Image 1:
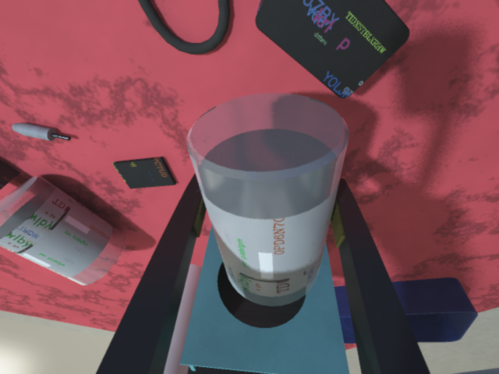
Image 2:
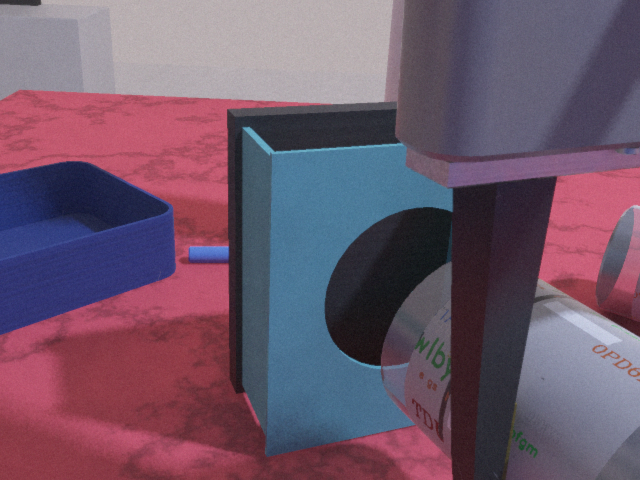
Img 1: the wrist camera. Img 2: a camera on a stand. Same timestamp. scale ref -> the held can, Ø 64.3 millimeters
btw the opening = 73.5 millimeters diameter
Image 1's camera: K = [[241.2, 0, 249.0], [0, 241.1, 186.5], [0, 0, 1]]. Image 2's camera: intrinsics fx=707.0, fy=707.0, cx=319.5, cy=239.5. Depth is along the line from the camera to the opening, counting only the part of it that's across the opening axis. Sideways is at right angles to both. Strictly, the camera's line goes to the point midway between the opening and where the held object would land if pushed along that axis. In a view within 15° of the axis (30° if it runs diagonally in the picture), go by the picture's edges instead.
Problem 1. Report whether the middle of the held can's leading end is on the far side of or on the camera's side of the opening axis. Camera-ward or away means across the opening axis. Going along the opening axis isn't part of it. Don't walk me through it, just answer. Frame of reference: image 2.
Camera's side
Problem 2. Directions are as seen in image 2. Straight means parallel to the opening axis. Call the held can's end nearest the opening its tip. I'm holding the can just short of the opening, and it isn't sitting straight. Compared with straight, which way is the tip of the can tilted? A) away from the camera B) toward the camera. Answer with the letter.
B
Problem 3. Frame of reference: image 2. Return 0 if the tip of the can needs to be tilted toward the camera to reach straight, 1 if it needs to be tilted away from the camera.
1
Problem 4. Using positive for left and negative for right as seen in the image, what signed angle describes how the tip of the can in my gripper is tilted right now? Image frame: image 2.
6°
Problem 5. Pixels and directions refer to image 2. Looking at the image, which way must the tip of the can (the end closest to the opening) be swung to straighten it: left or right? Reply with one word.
right
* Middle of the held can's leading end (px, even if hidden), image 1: (271, 259)
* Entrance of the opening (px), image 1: (262, 278)
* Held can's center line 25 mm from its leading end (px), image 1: (270, 238)
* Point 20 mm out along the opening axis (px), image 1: (264, 266)
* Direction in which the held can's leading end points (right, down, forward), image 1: [0.09, 0.73, 0.68]
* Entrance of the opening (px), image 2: (409, 291)
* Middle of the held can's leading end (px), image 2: (453, 333)
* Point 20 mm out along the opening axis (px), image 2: (433, 316)
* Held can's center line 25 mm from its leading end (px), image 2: (502, 371)
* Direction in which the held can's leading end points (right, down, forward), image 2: [-0.48, -0.39, 0.78]
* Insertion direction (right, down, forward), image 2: [-0.35, -0.40, 0.85]
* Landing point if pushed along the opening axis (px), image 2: (403, 284)
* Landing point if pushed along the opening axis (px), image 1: (265, 283)
